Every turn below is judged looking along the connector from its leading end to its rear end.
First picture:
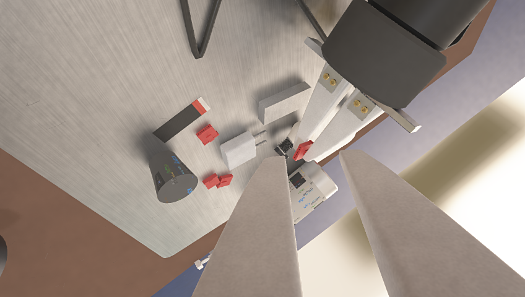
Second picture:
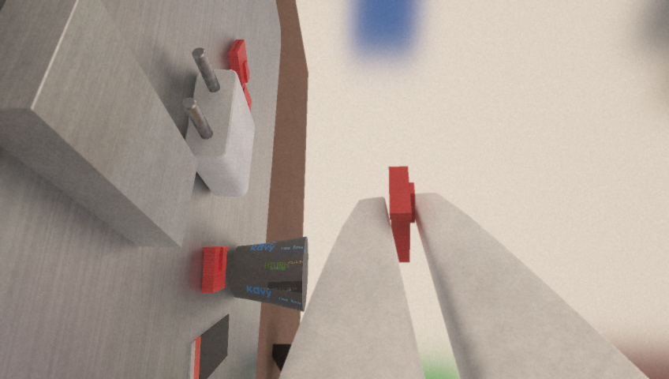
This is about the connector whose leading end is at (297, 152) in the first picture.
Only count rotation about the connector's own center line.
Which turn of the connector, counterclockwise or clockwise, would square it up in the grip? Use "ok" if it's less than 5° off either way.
clockwise

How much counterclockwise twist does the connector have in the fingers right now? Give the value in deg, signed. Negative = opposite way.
6
